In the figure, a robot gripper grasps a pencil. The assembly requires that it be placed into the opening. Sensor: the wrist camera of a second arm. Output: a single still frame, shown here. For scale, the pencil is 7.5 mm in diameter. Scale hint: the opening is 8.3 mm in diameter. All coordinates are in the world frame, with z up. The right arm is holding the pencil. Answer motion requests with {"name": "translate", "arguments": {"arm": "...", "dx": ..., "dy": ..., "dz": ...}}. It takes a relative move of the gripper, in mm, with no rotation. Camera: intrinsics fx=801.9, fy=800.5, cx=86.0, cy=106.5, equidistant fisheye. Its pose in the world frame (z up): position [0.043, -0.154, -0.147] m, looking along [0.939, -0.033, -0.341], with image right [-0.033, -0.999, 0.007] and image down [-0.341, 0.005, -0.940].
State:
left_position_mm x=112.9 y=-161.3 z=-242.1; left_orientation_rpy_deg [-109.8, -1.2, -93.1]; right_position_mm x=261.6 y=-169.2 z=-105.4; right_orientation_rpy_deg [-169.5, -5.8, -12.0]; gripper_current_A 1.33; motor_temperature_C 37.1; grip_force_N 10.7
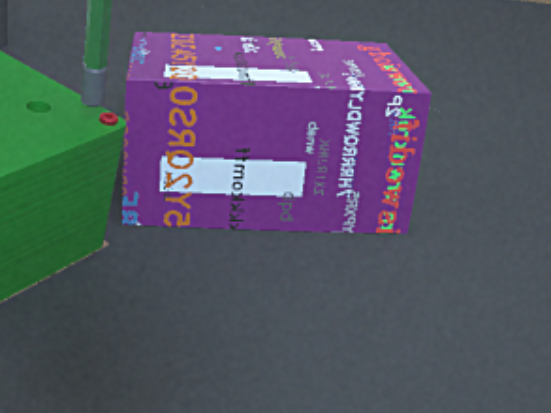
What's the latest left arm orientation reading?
[-109.8, -1.2, -93.1]

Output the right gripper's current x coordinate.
261.6

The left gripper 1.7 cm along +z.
{"name": "translate", "arguments": {"arm": "left", "dx": 0.0, "dy": 0.0, "dz": 17.0}}
